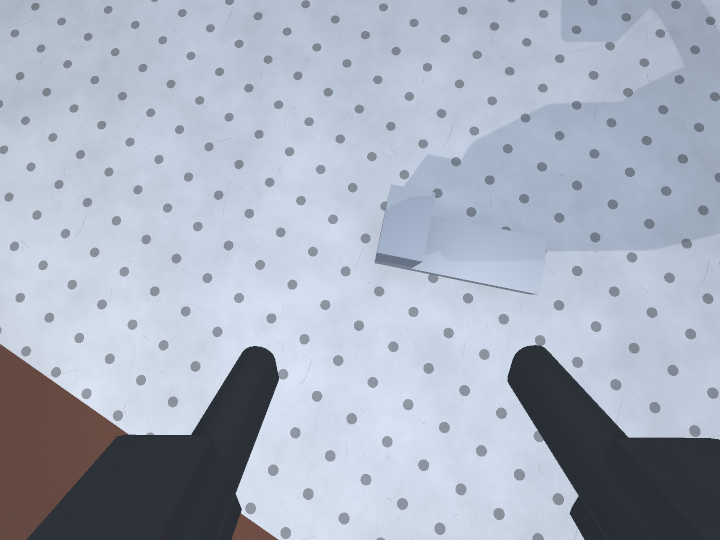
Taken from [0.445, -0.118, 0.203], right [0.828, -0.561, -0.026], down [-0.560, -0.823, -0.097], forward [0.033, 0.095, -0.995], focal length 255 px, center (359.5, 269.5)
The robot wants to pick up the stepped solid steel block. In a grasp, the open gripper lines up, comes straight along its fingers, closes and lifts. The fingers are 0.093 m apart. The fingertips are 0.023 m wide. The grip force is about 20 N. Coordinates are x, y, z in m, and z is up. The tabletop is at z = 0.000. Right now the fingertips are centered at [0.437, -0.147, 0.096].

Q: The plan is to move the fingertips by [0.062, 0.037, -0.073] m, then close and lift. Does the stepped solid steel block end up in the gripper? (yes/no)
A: yes

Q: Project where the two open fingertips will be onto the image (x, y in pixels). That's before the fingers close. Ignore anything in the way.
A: [358, 243] and [489, 241]
